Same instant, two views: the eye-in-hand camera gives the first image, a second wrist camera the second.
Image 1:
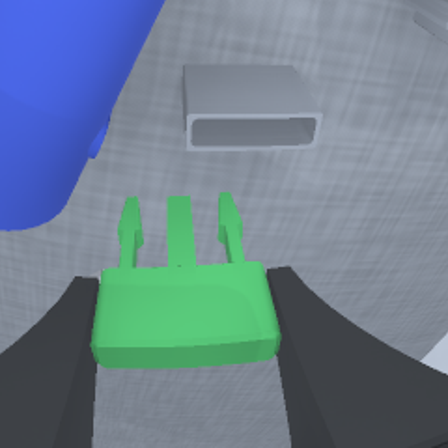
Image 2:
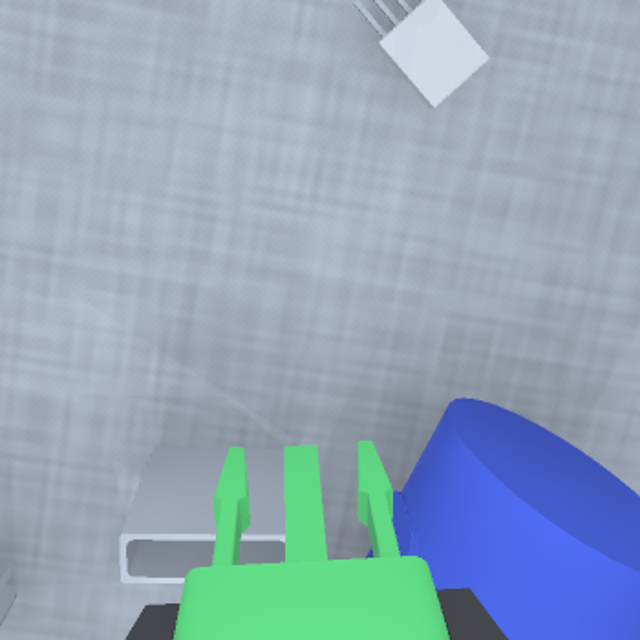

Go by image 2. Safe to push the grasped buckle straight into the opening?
Not yet. Swing the grasped buckle's tail end 4 deg towards the camera, pivoting on its tip. Twist it 4 deg clockwise, as seen from its tail end. Shift the grasped buckle 16.2 mm left and 22.2 mm away from the camera. Then push it straight in.
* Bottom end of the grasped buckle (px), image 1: (179,205)
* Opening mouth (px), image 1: (254,132)
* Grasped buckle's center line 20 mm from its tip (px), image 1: (181,259)
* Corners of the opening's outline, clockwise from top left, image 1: (192,118), (317,117), (312,144), (190,146)
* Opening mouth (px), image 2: (206,559)
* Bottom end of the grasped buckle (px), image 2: (301,460)
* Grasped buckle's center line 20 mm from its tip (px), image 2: (305,550)
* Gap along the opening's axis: 1.6 mm
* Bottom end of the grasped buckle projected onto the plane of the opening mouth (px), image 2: (301,455)
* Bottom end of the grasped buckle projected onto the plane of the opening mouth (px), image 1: (178,201)

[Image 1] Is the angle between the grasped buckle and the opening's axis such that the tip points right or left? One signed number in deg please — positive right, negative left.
-1
